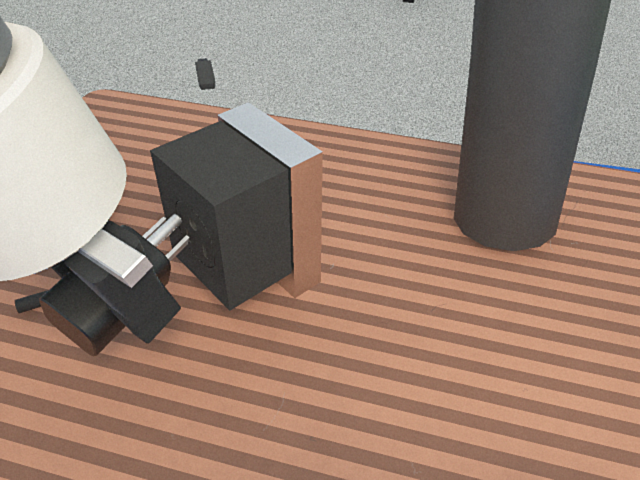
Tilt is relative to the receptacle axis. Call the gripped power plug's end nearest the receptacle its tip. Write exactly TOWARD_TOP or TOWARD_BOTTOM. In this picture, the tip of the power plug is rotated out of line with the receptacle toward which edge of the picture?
TOWARD_TOP
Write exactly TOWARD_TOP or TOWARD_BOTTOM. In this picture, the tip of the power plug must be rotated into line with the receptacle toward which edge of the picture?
TOWARD_BOTTOM
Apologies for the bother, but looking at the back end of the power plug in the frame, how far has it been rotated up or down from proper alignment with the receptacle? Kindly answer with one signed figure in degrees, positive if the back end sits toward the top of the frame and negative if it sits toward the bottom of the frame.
-16.1°
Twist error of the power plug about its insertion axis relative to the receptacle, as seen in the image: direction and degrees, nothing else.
clockwise 25.6°
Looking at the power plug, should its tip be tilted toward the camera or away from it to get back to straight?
toward
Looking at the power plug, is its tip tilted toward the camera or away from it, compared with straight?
away
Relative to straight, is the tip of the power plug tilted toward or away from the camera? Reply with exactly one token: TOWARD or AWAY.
AWAY
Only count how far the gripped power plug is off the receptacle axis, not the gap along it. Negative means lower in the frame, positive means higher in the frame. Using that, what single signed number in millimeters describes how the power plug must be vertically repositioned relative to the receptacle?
-7.3 mm
